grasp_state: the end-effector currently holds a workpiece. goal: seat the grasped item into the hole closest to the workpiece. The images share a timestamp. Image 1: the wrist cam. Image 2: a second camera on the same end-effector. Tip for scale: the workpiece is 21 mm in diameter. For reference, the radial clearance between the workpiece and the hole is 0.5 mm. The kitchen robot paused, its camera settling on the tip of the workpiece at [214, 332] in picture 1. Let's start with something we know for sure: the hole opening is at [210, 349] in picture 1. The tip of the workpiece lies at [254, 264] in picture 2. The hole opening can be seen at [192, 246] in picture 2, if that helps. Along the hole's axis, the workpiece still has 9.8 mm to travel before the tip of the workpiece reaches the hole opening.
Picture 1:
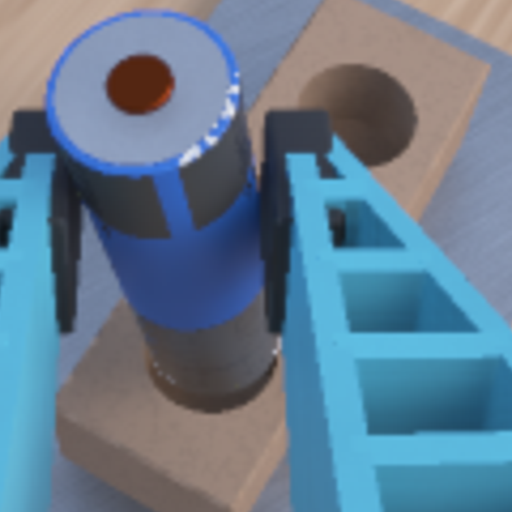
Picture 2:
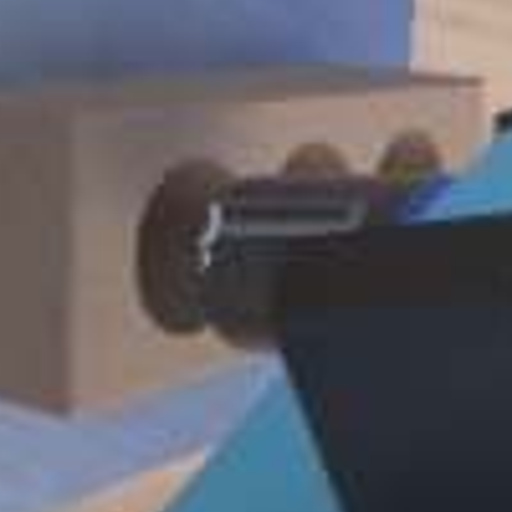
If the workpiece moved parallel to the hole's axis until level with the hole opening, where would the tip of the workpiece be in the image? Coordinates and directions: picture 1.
[212, 354]
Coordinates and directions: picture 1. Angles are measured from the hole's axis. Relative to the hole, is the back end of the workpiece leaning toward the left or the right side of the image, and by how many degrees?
Toward the left side, 8 degrees
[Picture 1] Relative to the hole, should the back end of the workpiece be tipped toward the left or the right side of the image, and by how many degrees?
Toward the right side, 8 degrees
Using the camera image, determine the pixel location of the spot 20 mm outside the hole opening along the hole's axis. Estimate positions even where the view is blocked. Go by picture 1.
[214, 300]
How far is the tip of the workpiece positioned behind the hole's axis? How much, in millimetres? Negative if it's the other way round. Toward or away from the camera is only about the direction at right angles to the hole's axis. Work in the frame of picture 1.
-1
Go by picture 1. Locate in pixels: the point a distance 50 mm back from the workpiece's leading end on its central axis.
[168, 177]
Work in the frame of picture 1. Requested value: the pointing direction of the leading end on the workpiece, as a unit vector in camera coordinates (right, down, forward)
[0.14, 0.45, 0.88]
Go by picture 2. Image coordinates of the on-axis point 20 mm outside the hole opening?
[329, 270]
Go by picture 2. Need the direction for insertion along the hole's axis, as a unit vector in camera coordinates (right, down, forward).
[-0.92, -0.15, 0.36]
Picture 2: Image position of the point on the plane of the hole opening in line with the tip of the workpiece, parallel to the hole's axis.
[189, 253]
